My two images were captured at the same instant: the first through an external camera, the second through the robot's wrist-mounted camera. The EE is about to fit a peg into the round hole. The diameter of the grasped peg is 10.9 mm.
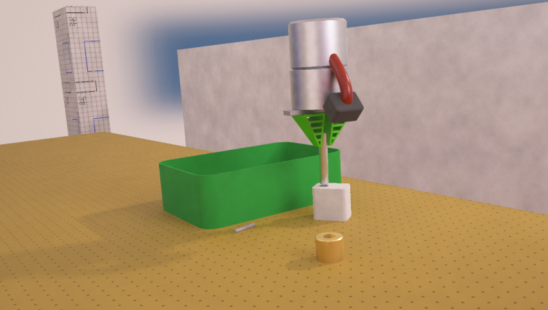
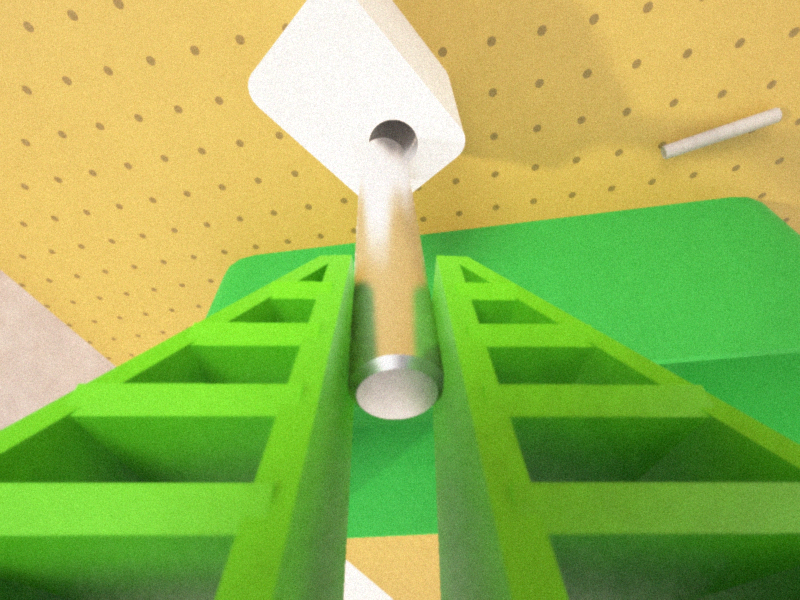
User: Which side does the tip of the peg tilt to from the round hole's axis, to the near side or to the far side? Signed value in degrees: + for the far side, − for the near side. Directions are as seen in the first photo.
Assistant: 6.6
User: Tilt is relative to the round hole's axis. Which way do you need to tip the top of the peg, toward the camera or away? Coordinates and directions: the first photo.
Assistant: away
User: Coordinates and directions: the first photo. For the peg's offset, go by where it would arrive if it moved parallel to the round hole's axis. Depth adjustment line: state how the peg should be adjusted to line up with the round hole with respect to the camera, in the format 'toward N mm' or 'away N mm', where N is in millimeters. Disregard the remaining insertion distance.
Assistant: toward 4 mm
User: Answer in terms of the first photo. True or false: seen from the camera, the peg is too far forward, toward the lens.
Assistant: False
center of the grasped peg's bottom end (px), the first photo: (324, 183)
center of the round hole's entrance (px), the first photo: (323, 185)
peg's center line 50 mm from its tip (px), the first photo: (323, 147)
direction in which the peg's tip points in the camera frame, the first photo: [0.06, 0.96, 0.28]
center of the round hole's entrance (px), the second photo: (393, 144)
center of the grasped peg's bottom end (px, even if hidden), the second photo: (383, 159)
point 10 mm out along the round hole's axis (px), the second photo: (393, 164)
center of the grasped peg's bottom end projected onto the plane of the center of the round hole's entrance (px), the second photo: (383, 156)
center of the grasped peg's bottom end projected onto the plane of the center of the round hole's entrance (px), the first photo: (324, 185)
